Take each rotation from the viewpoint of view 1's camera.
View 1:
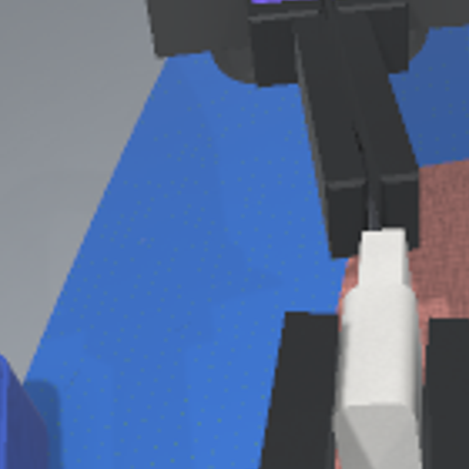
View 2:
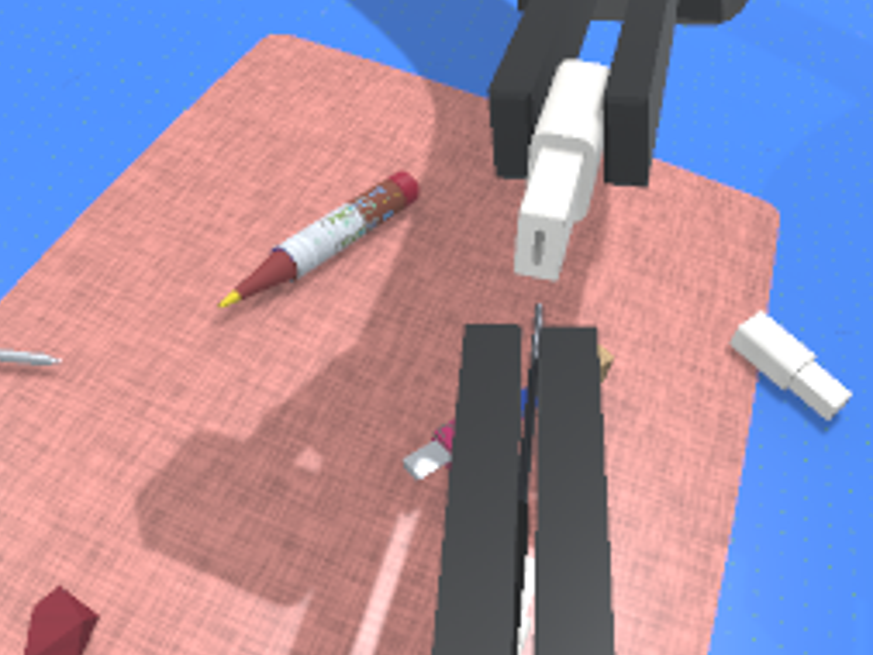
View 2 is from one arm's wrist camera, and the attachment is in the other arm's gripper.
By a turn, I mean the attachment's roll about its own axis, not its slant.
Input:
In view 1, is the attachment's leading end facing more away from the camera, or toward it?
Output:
Away
